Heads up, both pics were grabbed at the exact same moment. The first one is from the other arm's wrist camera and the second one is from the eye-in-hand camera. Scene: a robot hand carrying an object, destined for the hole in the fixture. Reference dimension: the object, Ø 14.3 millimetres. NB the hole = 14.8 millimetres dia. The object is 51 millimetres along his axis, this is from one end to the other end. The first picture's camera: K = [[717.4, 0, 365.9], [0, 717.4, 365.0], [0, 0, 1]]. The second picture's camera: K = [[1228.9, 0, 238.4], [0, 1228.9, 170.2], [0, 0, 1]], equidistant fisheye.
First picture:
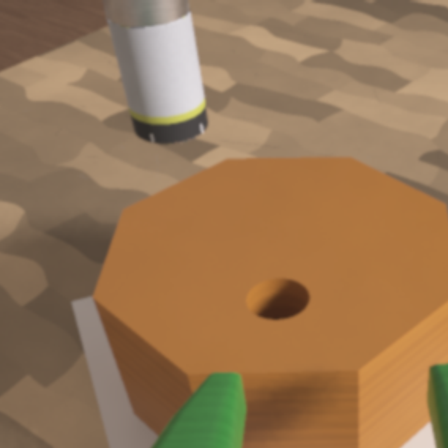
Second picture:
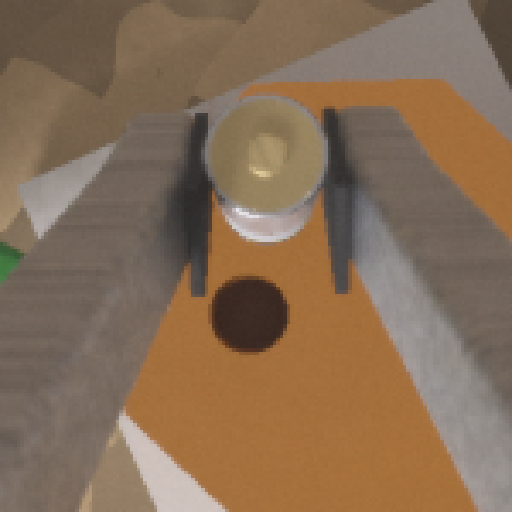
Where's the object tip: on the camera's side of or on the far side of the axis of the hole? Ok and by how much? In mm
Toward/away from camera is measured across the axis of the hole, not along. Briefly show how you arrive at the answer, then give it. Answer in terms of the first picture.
Leading end at (171, 127), hole at (278, 298)
Gap along the axis ≈ 41.0 mm
Pushed straight in, it lands at (204, 288)
Its miss has a component of 20.3 px away from the camera
Scale that way ≈ 2.74 px/mm
Offset = 20.3 / 2.74 = 7.4 mm
So: far side, 7.4 mm
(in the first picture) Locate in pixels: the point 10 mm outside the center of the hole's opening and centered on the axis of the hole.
(274, 264)
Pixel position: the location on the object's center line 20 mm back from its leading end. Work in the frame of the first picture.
(150, 21)
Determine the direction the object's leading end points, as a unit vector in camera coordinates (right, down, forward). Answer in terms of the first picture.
[-0.01, 0.70, 0.72]
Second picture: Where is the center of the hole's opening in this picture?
(249, 314)
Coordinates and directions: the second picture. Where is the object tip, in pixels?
(267, 197)
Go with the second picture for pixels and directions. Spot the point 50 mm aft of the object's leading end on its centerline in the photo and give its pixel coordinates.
(266, 155)
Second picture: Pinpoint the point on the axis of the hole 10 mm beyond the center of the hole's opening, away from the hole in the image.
(247, 314)
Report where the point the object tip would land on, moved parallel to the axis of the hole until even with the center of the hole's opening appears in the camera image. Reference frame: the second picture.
(269, 219)
